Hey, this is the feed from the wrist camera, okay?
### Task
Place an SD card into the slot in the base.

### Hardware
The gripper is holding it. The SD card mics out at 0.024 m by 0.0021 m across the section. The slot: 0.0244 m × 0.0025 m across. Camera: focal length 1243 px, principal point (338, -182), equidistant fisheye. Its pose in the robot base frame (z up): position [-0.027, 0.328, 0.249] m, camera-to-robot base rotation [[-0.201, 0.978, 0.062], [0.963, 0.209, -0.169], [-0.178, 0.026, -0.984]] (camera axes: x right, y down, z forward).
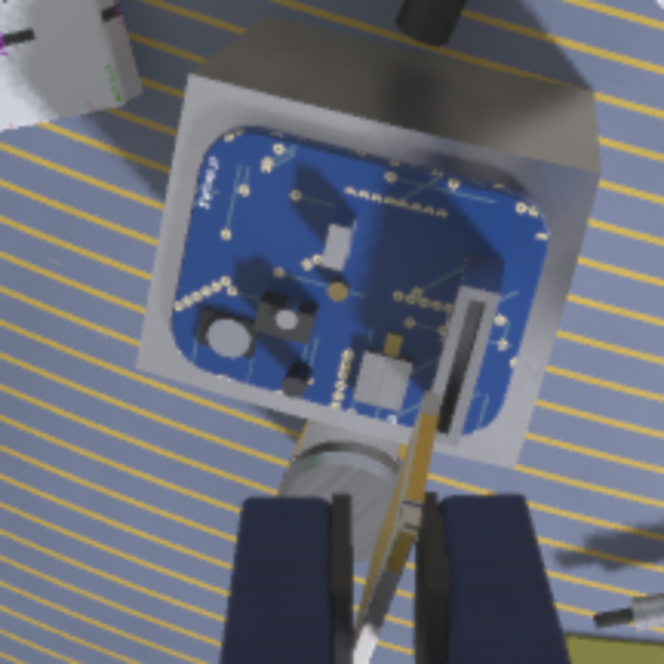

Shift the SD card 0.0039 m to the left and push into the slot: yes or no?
No. That move goes the wrong way. Turn the SD card 3° anticlockwise, as seen from its tail end. Shift the SD card 0.0039 m to the right. Then slide it straight in.

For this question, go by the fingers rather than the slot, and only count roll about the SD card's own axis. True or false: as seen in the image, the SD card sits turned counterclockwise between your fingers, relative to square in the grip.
False

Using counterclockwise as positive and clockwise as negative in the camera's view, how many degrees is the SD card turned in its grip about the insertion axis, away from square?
-14°

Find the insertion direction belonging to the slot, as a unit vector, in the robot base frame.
[0.00, 0.00, -1.00]

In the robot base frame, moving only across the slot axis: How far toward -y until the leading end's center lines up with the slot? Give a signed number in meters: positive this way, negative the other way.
-0.0039

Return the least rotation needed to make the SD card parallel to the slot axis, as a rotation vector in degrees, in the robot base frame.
[2, 0, 0]

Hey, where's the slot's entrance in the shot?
(459, 368)

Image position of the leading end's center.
(408, 465)

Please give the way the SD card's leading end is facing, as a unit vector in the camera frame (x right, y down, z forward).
[0.15, -0.04, 0.99]

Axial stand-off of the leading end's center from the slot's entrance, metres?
0.0318 m

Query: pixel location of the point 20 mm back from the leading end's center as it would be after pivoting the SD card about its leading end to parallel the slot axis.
(386, 548)

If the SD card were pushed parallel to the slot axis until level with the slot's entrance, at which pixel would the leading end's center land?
(435, 362)
